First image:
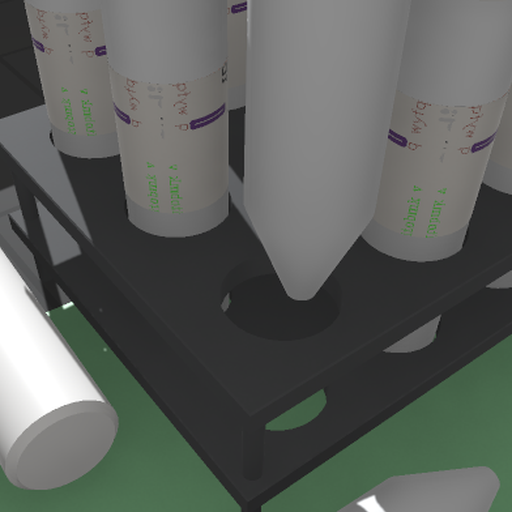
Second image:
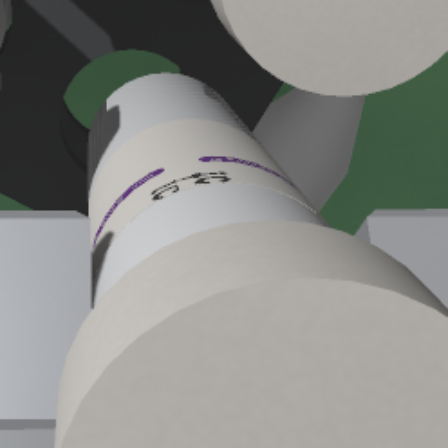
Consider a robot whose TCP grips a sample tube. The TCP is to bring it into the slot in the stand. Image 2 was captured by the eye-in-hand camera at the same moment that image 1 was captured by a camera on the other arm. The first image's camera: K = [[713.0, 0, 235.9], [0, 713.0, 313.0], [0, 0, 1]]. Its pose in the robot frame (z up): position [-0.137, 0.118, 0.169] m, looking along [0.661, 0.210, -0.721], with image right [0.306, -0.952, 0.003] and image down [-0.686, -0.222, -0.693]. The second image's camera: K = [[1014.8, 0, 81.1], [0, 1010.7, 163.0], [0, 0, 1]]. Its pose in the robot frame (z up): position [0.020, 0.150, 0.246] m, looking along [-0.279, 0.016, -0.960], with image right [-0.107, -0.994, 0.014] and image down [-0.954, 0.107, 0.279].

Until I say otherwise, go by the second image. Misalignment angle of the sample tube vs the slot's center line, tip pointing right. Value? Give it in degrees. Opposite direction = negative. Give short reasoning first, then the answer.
Tip at (154, 123)
50 mm back along its center line: (179, 189)
If it were straight, that would be at (184, 209)
The difference has a component of 6.2 px left
At about 7.13 px/mm, that's 6.2 / 7.13 = 0.9 mm
Its tail end leans asin(0.9 / 50) = 1° that way, so its tip points right
Final answer: 1
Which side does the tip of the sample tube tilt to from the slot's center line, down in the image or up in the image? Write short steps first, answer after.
Tip at (154, 123)
50 mm back along its center line: (179, 189)
If it were straight, that would be at (184, 209)
The difference has a component of 19.8 px up in the image
At about 6.76 px/mm, that's 19.8 / 6.76 = 2.9 mm
Its tail end leans asin(2.9 / 50) = 3° that way, so its tip points down in the image
Final answer: down
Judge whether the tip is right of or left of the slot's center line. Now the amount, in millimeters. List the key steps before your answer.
Tip at (154, 123), slot at (130, 120)
Gap along the axis ≈ 2.9 mm
Pushed straight in, it lands at (153, 120)
Its miss has a component of 22.9 px right
Scale that way ≈ 5.24 px/mm
Offset = 22.9 / 5.24 = 4.4 mm
Final answer: right, 4.4 mm
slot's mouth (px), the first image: (281, 294)
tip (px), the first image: (300, 290)
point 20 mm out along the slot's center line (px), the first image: (285, 223)
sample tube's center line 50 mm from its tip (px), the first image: (322, 64)
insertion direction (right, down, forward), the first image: [0.00, 0.69, 0.72]
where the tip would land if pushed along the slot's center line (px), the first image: (299, 300)
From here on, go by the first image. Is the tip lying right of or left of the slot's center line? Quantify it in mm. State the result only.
right, 4.2 mm
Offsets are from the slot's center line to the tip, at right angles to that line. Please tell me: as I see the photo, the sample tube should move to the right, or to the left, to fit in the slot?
To the left
